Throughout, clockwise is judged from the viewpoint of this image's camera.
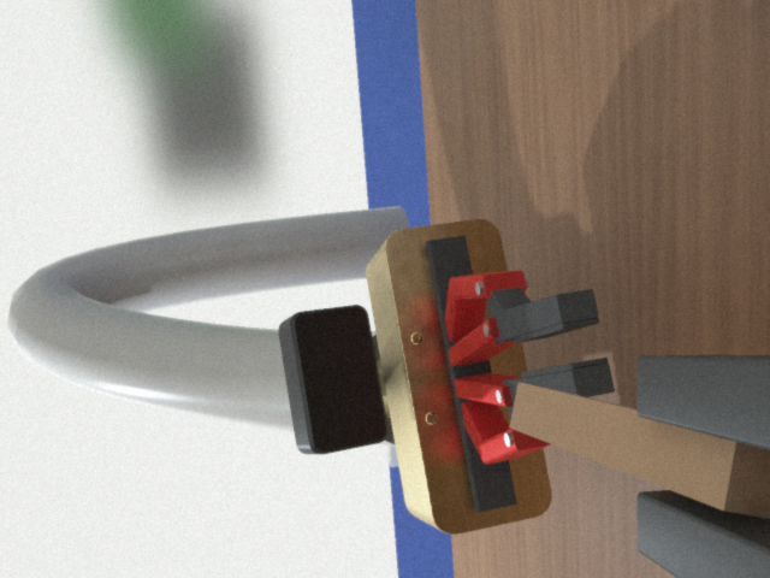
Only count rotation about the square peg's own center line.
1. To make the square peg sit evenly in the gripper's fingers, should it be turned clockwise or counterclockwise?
counterclockwise
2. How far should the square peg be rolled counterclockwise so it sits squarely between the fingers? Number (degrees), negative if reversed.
12
